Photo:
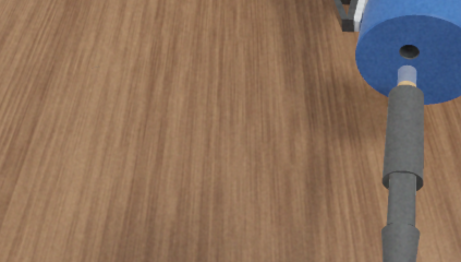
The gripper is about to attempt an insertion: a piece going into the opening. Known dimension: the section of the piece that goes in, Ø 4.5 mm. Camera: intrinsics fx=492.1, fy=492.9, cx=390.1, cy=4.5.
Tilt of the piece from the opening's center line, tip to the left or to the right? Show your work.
Tip at (407, 71)
30 mm back along its center line: (402, 184)
If it were straight, that would be at (396, 183)
The difference has a component of 6.2 px to the right
At about 5.12 px/mm, that's 6.2 / 5.12 = 1.2 mm
Its tail end leans asin(1.2 / 30) = 2° that way, so its tip points to the left
=> left

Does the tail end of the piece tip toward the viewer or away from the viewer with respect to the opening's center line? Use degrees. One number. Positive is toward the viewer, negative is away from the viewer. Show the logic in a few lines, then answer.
If it were straight, the piece would be seen about 47° from end-on
It's seen about 47° from end-on
Its tail end leans 47 - 47 = 0°
=> 0

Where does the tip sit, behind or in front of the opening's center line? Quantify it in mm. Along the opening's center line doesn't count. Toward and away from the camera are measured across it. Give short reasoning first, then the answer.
Tip at (407, 71), opening at (409, 52)
Gap along the axis ≈ 8.0 mm
Pushed straight in, it lands at (409, 48)
Its miss has a component of 3.4 px toward the viewer
Scale that way ≈ 2.81 px/mm
Offset = 3.4 / 2.81 = 1.2 mm
=> in front, 1.2 mm
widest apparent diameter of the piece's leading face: 19 px
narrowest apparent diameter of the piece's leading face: 13 px
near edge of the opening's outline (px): (409, 45)
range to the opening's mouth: 12.7 cm
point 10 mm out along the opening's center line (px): (406, 81)
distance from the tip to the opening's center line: 1.2 mm
